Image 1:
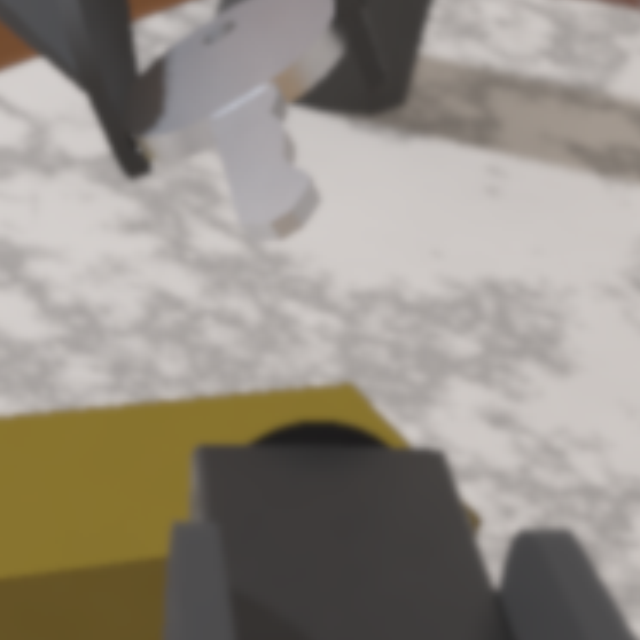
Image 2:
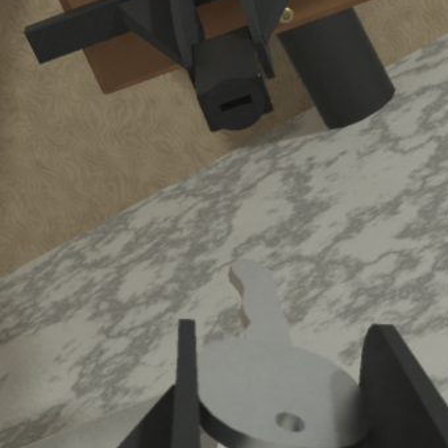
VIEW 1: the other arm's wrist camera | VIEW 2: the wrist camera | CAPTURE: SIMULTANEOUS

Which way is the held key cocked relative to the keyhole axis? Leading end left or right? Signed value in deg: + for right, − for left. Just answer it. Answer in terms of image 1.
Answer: 2

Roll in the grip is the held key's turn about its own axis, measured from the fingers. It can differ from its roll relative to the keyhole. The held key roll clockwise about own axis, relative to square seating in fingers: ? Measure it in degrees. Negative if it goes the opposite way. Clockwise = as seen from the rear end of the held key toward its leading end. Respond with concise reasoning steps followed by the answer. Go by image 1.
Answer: Across its leading end, its midline runs from (275, 231) to (297, 218)
Square in the fingers, that would run from (274, 229) to (298, 220)
So it's rolled about 10° clockwise
=> 10

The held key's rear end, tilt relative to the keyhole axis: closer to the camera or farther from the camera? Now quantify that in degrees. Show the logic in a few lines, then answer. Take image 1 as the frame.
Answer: Leading end at (286, 225)
50 mm back along its center line: (222, 33)
If it were straight, that would be at (251, 91)
The difference has a component of 64.3 px closer to the camera
At about 9.53 px/mm, that's 64.3 / 9.53 = 6.7 mm
Its rear end leans asin(6.7 / 50) = 8° that way, so its leading end points farther from the camera
=> 8° closer

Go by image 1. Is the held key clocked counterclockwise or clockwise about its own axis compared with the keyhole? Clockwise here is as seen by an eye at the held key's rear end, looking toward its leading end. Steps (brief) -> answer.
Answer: Across its leading end, its midline runs from (275, 231) to (297, 218)
Matched to the keyhole, that would run from (273, 225) to (299, 225)
So it's rolled about 34° clockwise
=> Clockwise

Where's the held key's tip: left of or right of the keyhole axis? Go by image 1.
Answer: Right

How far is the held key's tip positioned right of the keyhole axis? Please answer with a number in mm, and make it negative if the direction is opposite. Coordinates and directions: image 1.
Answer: 2.9

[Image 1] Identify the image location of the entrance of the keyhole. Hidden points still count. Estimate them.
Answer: (315, 522)

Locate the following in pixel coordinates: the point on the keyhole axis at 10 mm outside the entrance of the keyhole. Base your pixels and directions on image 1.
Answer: (302, 461)

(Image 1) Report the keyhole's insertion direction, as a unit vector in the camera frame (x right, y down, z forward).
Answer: [0.07, 0.29, -0.95]

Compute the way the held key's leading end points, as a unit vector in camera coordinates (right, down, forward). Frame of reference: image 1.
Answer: [0.13, 0.41, -0.90]

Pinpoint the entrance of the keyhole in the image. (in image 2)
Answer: (235, 104)

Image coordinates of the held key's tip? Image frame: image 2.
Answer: (247, 264)

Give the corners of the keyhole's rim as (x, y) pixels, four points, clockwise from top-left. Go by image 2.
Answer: (218, 105), (249, 94), (253, 103), (221, 114)

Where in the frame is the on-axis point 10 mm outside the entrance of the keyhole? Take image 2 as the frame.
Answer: (239, 124)

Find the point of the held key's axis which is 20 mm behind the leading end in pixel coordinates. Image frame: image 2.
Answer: (261, 324)

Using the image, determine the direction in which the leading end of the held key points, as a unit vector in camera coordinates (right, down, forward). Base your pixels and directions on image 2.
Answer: [-0.11, -0.41, 0.91]

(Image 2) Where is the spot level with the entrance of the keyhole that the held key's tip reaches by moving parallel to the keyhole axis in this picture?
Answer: (222, 104)

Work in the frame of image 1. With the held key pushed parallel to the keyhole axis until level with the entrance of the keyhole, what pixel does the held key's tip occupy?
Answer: (361, 508)
